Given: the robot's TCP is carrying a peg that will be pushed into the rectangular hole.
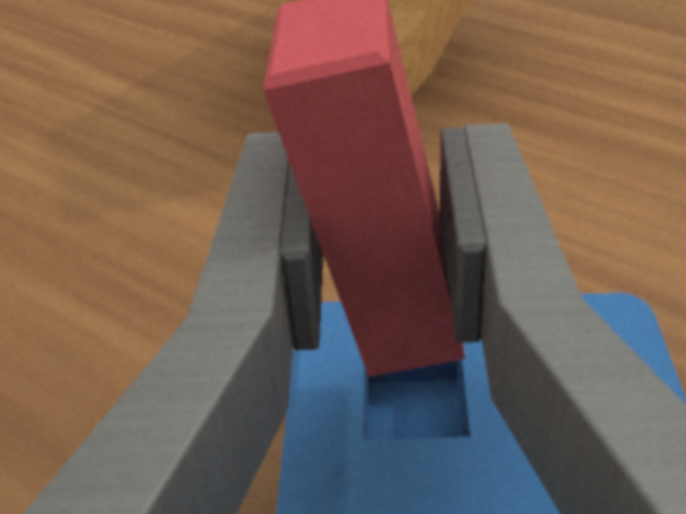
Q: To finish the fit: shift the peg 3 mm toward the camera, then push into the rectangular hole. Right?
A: No. That move goes the wrong way. Tilt the peg's top 11 degrees right, pivoting on its tip. Move the peg 3 mm away from the camera. Then guide it straight in.
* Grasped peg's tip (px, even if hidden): (413, 320)
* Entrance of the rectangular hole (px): (413, 380)
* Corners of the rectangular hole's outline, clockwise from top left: (364, 330), (458, 327), (470, 436), (362, 440)
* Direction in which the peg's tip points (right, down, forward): [0.21, 0.77, 0.60]
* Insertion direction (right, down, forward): [0.02, 0.79, 0.61]
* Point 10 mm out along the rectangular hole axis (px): (413, 321)
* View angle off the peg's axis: 46 degrees
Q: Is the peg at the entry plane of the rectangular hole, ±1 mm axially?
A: No
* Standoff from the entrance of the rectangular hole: 13 mm
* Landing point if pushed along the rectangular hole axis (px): (415, 397)
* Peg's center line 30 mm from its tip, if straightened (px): (410, 76)
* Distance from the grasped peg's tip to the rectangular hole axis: 3 mm
